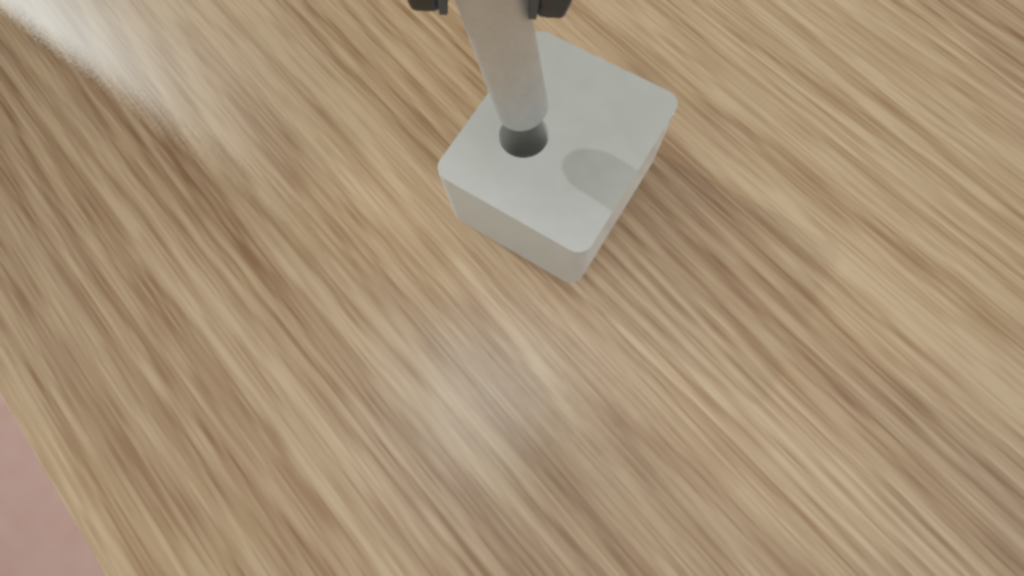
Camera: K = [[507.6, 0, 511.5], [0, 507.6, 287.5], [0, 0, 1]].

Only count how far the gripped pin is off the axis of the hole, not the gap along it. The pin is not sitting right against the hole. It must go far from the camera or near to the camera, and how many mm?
Near to the camera, by 1.5 mm.

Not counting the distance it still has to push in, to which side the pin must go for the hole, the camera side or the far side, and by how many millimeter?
To the camera side, 1.5 mm.

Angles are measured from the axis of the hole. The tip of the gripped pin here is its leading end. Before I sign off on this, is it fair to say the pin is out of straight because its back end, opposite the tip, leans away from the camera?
No

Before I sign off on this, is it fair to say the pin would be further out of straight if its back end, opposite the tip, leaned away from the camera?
No

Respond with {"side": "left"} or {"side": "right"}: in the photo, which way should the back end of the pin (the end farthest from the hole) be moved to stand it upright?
{"side": "right"}

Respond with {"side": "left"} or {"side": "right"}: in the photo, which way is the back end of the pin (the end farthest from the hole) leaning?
{"side": "left"}
